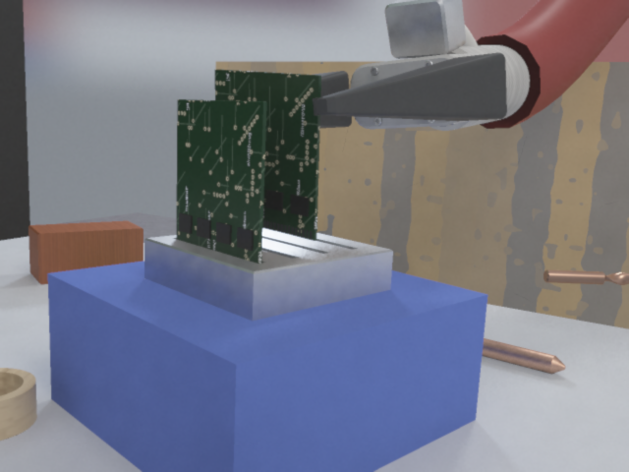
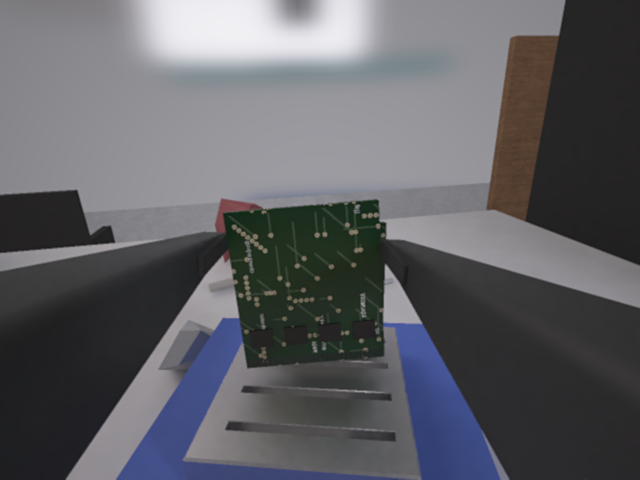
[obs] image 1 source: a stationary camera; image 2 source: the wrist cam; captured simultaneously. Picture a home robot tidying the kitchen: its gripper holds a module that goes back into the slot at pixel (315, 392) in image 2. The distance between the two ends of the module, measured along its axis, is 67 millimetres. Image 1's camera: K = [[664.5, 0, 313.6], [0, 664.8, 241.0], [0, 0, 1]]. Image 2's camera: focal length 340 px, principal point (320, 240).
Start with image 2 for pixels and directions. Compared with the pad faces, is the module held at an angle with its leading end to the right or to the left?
right

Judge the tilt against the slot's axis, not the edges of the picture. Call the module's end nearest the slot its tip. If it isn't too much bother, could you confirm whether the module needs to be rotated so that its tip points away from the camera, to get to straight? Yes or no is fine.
Yes

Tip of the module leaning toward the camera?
Yes

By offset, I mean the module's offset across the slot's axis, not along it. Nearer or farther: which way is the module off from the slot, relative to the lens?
Farther

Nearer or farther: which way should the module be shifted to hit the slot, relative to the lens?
Nearer

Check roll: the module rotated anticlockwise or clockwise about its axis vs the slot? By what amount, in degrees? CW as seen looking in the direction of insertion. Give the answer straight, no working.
anticlockwise, 8 degrees

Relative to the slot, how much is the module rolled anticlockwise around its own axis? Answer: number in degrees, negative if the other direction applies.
8
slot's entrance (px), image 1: (279, 241)
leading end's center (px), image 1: (264, 228)
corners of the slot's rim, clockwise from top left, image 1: (235, 231), (242, 230), (329, 252), (323, 253)
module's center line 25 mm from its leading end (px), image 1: (264, 172)
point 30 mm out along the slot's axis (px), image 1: (282, 175)
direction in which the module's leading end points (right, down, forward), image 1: [-0.03, 0.96, 0.28]
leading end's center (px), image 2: (315, 361)
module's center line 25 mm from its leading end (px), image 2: (310, 307)
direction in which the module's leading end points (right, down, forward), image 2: [0.08, 0.96, 0.26]
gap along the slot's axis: 6.9 mm
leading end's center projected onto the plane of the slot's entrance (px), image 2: (316, 374)
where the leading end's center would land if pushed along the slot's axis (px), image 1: (263, 243)

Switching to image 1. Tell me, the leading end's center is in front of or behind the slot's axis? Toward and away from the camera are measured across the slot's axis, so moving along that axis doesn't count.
in front
